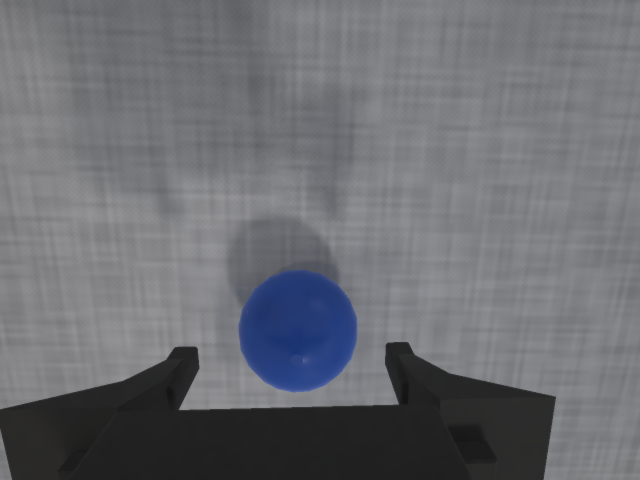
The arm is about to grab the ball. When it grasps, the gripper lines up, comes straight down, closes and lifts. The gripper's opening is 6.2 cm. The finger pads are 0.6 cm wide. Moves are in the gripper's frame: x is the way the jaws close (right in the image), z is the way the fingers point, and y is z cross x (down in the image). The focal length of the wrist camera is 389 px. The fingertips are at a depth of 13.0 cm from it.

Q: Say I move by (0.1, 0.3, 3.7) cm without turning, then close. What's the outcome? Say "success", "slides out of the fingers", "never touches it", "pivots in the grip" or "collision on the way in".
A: success
